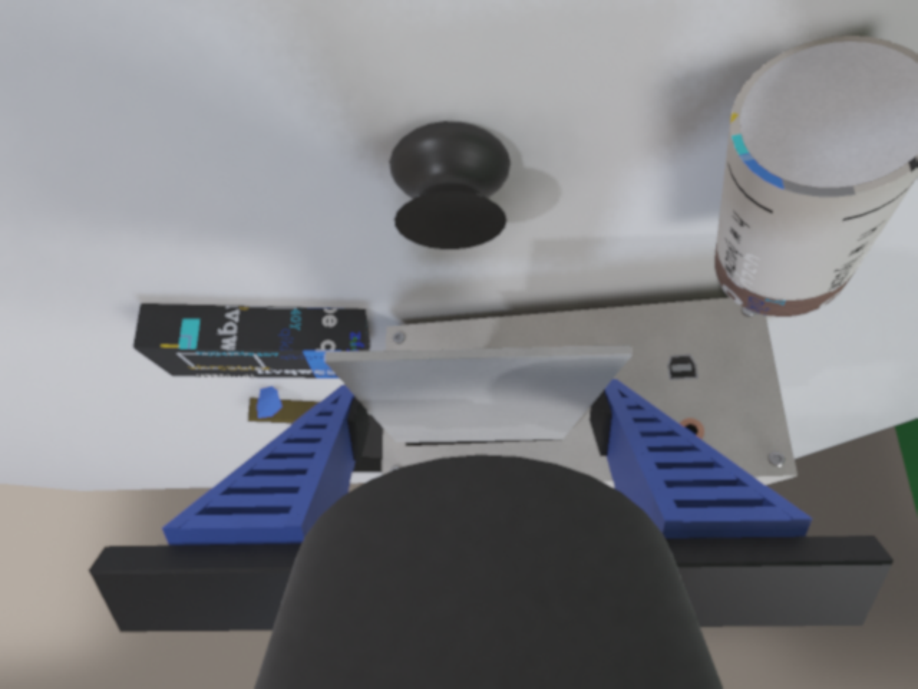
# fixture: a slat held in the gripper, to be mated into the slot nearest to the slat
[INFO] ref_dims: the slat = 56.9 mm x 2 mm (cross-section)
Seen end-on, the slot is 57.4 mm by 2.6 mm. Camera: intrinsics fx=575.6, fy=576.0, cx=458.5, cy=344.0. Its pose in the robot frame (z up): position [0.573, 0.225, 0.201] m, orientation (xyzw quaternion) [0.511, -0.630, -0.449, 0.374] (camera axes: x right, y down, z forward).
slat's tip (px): (479, 437)
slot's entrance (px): (481, 439)
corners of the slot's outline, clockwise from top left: (405, 439), (561, 432), (562, 439), (405, 446)
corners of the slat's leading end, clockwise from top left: (397, 436), (561, 433), (561, 439), (397, 442)
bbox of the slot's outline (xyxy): [405, 432, 562, 446]
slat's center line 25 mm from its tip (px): (478, 424)
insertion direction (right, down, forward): [0.20, 0.31, 0.93]
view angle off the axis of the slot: 13°
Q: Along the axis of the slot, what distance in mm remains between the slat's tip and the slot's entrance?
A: Unclear from nearly end-on: about 0 to 23 mm. A look from the side would help.
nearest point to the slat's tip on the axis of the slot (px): (476, 434)
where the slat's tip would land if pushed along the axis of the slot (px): (484, 442)
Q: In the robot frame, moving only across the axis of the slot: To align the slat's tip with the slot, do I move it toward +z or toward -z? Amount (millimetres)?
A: 1.1 mm -z
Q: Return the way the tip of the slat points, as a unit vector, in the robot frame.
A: [-0.99, 0.16, 0.00]
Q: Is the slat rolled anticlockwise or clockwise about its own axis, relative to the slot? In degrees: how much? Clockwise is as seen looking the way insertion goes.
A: 0°
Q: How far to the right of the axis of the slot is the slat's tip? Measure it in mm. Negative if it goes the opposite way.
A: 0.9
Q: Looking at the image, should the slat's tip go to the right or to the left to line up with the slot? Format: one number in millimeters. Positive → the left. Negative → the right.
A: 0.9
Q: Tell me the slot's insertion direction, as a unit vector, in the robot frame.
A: [-1.00, 0.00, 0.00]
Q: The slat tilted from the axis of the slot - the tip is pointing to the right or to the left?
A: left
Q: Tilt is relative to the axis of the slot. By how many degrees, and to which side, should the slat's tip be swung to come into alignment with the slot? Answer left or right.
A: 9 degrees, right
